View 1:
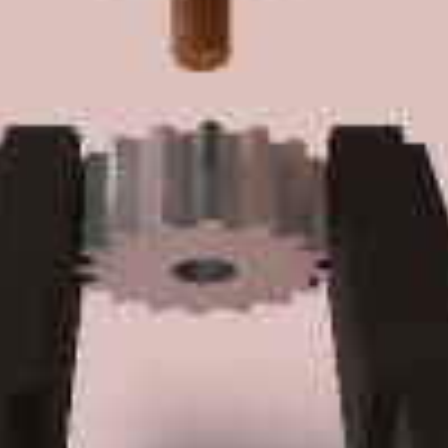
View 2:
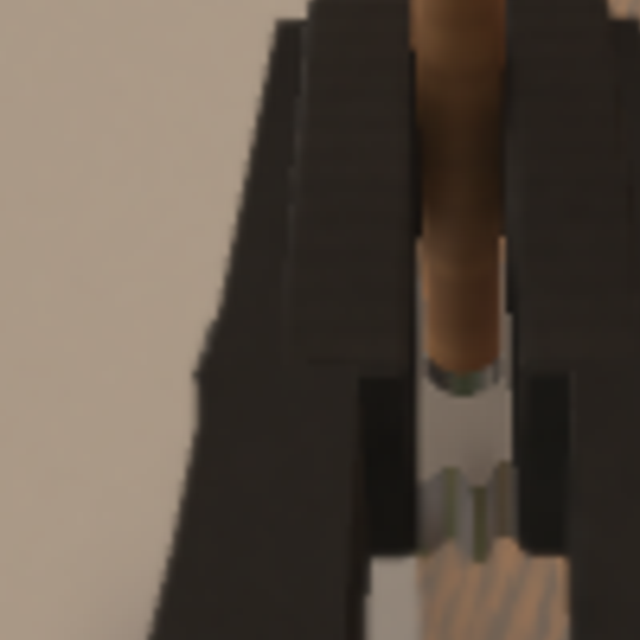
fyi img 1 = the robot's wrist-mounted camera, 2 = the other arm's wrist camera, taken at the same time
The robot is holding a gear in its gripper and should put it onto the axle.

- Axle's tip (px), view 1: (201, 60)
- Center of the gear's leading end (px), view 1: (203, 179)
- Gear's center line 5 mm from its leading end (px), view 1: (203, 232)
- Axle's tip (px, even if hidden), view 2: (464, 347)
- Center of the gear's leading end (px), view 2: (464, 366)
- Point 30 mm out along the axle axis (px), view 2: (468, 589)
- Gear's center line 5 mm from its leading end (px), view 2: (465, 412)
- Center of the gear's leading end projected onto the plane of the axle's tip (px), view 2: (463, 287)
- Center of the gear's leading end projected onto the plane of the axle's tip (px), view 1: (203, 87)

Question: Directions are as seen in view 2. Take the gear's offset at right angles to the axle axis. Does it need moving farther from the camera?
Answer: No.

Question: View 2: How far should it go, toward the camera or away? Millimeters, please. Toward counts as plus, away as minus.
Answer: +5.3 mm

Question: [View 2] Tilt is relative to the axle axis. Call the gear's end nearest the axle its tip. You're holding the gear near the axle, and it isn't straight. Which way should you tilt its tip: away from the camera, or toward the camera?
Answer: toward
